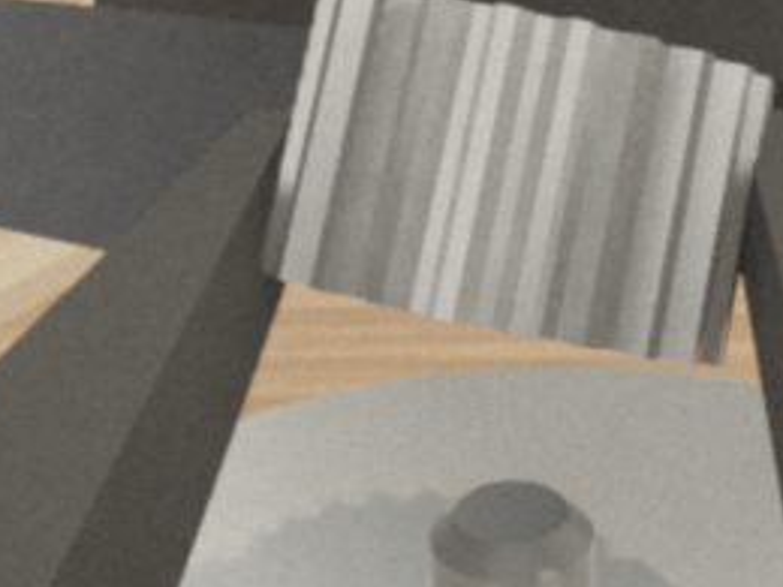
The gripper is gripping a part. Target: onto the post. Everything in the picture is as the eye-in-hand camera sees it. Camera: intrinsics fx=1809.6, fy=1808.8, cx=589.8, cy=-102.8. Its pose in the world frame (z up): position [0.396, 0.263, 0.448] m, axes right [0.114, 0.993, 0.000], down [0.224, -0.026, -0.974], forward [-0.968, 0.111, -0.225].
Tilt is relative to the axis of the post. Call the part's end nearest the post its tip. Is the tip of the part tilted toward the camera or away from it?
toward

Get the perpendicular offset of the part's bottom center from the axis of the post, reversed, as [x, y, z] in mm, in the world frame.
[1.5, 1.4, 0.0]

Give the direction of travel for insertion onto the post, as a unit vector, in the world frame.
[0.00, 0.00, -1.00]

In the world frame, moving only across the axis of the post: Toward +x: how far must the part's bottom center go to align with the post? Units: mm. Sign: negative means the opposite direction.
+1.5

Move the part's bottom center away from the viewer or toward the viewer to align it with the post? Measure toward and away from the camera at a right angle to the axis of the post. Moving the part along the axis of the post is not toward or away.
toward

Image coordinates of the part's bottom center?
[490, 315]

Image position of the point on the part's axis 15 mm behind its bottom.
[529, 124]

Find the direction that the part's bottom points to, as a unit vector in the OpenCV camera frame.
[-0.20, 0.96, -0.18]

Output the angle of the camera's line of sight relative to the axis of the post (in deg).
58.3

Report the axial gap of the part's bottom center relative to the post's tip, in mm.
16.0

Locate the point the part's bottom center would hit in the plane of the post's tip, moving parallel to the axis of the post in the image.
[492, 501]

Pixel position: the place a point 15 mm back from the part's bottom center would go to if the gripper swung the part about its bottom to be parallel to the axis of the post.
[487, 132]
